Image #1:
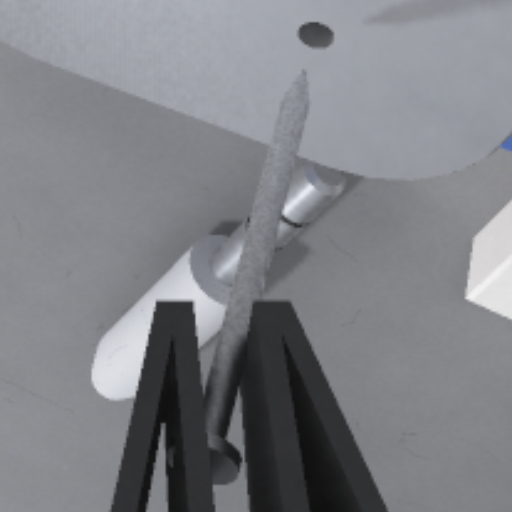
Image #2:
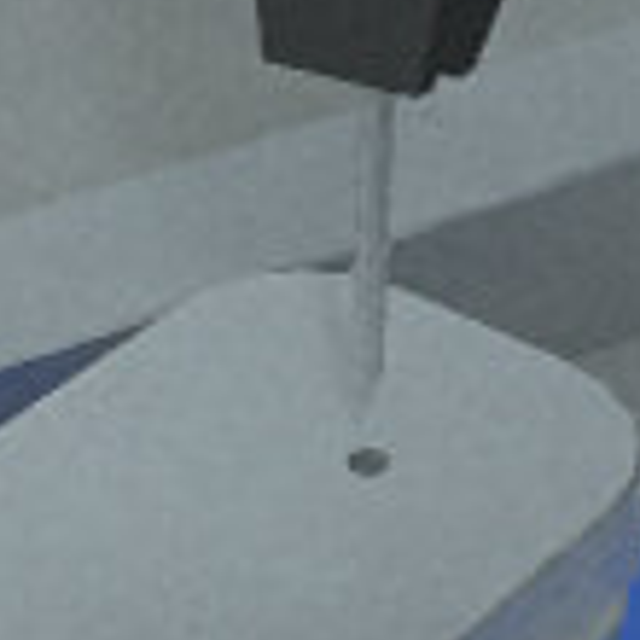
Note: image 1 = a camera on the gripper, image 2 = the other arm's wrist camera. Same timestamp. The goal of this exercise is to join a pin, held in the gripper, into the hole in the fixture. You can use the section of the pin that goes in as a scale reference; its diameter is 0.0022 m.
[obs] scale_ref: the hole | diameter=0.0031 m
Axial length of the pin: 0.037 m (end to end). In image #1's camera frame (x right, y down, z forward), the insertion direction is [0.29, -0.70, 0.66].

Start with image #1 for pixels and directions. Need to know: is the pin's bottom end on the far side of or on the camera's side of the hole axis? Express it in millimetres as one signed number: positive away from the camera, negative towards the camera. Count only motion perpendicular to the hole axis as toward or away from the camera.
-0.2
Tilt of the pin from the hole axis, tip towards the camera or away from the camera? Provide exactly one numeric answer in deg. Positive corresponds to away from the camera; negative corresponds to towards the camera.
0
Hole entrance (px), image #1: (316, 35)
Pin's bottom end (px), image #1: (303, 71)
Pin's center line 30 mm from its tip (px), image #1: (224, 379)
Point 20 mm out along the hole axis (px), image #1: (269, 220)
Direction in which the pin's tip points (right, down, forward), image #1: [0.29, -0.70, 0.66]
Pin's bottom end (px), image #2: (365, 411)
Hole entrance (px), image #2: (368, 462)
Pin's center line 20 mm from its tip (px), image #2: (374, 159)
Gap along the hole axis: 4.5 mm
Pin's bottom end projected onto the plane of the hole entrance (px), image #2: (364, 463)
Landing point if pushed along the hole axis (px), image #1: (313, 33)
